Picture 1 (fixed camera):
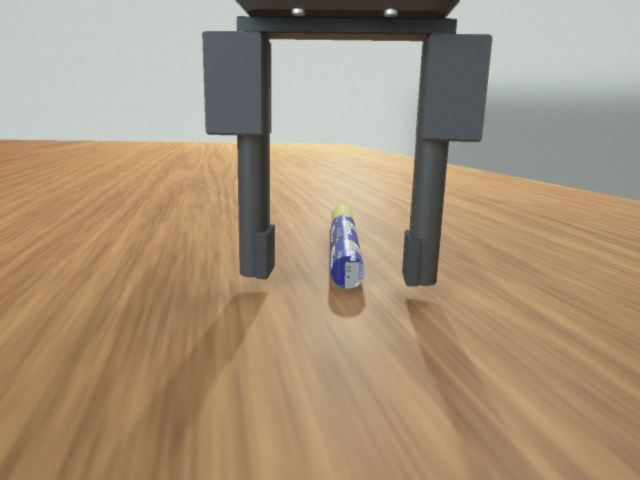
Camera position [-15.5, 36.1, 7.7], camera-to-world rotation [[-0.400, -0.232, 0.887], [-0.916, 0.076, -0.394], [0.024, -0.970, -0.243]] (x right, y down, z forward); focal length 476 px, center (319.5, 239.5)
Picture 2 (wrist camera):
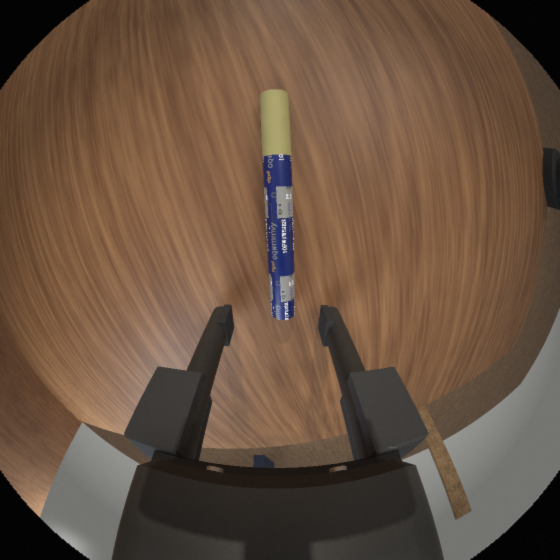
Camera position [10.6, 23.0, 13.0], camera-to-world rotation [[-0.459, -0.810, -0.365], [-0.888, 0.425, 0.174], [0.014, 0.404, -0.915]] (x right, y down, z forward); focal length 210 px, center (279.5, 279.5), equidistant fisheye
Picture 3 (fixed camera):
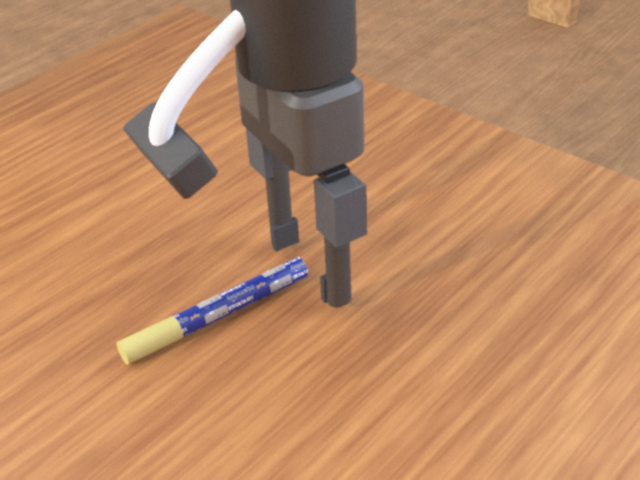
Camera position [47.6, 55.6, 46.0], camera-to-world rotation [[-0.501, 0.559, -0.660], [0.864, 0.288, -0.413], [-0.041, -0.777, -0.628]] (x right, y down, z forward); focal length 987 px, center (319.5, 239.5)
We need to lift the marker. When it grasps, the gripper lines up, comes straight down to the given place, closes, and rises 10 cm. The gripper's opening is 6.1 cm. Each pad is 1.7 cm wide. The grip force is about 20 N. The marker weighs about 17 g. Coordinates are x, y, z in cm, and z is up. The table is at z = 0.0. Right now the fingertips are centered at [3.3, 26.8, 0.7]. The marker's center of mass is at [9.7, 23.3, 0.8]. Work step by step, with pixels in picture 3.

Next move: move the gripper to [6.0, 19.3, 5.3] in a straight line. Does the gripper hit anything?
Path of the gripper's tip: [309, 269] to [192, 209]
Height above the table: 0.7 cm to 5.3 cm
Nothing is in the way.
Answer: No
